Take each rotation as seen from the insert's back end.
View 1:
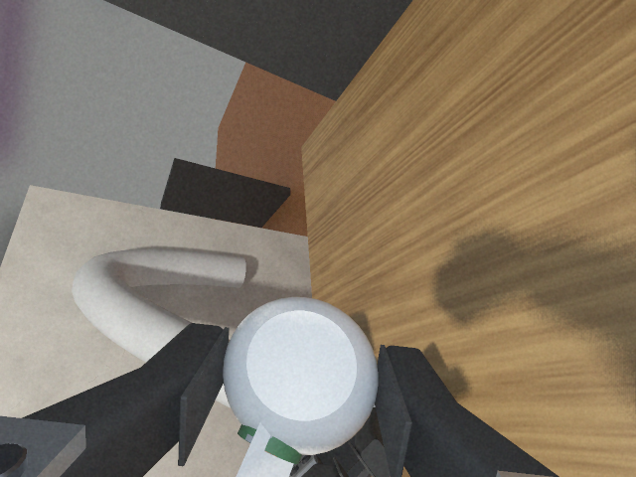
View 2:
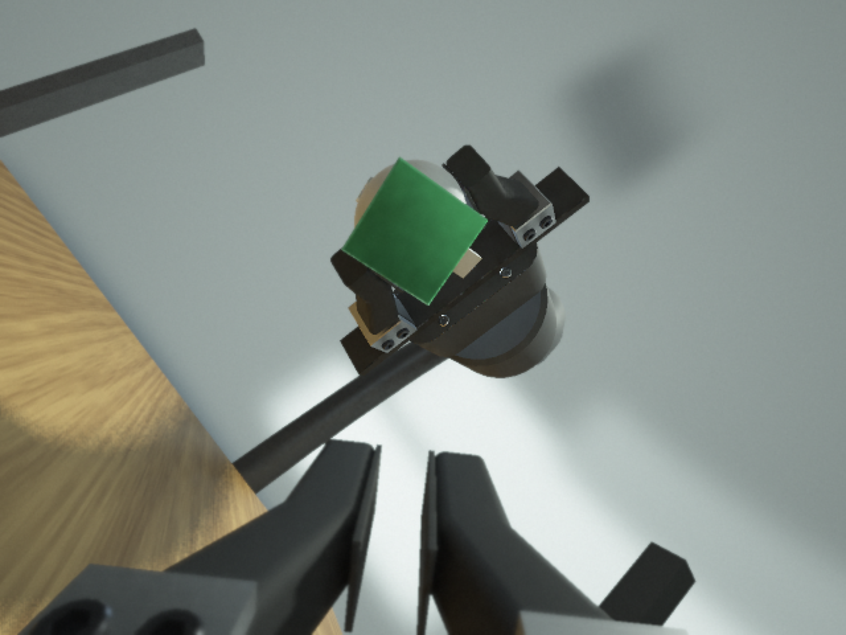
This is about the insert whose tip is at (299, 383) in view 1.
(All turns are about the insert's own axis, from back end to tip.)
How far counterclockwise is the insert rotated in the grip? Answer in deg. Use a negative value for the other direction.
-17.3

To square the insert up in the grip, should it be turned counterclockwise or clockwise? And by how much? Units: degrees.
Counterclockwise, 17.3°
